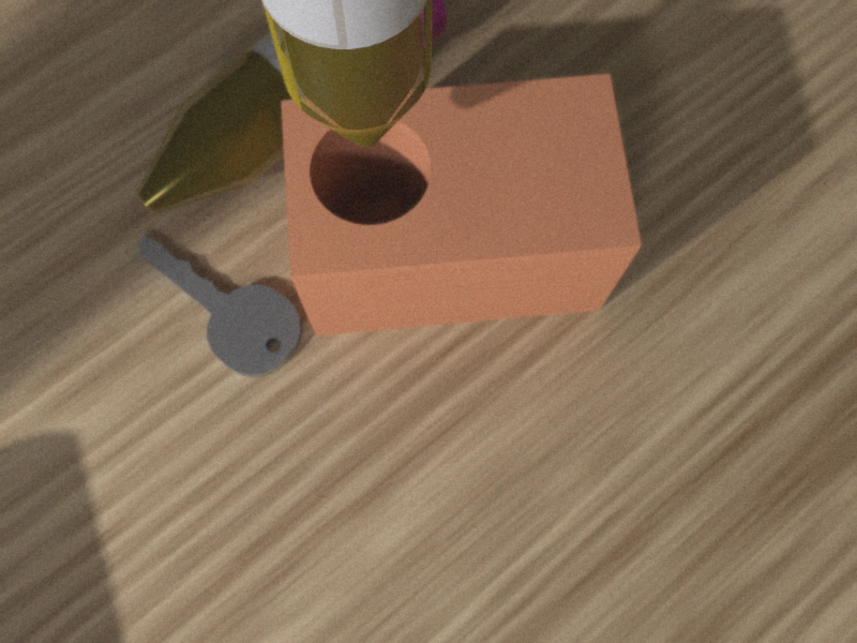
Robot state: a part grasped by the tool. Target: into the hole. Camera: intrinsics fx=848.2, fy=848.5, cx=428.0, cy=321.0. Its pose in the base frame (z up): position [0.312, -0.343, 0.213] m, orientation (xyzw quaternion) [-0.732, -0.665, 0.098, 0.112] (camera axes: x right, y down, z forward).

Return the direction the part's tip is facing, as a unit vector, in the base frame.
[0.01, 0.00, -1.00]

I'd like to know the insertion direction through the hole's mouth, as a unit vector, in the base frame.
[0.00, 0.00, -1.00]

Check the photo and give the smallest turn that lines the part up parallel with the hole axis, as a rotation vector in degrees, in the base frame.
[0, 0, 0]

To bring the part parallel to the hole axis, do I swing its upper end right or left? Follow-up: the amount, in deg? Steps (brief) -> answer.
Tip at x=365, y=132
30 mm back along its center line: x=354, y=40
If it were straight, that would be at x=353, y=41
The difference has a component of 0.2 px right
At about 5.99 px/mm, that's 0.2 / 5.99 = 0.0 mm
Its upper end leans asin(0.0 / 30) = 0° that way
Answer: 0 deg

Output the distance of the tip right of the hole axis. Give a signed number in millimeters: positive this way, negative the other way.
0.0

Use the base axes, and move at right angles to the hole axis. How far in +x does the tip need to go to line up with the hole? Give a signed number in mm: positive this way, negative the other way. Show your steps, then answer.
Move right ≈ 0.0 mm, along [-0.04, 1.00, 0.00]
Move away from the camera ≈ -0.1 mm, along [-1.00, -0.04, 0.00]
x: 0.0 × -0.04 + -0.1 × -1.0 = 0.1 mm
Answer: 0.1

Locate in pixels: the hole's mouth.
x=370, y=169

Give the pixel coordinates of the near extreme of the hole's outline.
x=377, y=224

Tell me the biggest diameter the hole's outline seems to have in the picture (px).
121

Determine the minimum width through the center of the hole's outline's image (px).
109

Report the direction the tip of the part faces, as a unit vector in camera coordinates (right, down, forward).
[-0.01, 0.30, 0.95]

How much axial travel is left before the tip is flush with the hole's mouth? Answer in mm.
15.7 mm

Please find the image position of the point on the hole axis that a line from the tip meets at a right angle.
x=365, y=132

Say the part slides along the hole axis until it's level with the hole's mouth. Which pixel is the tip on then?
x=370, y=168
